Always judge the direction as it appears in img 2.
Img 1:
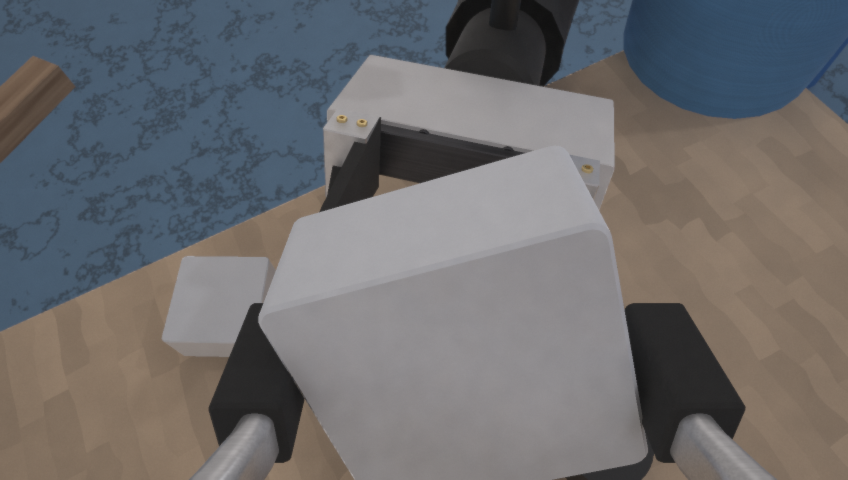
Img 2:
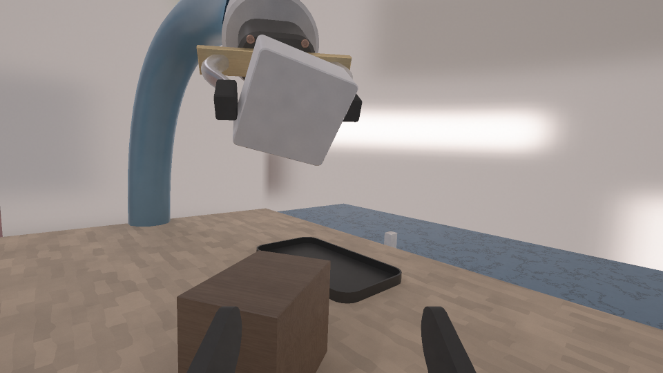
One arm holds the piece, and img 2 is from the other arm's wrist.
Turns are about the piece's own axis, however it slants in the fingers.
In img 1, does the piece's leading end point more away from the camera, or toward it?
Away
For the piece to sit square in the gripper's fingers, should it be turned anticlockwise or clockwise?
Anticlockwise
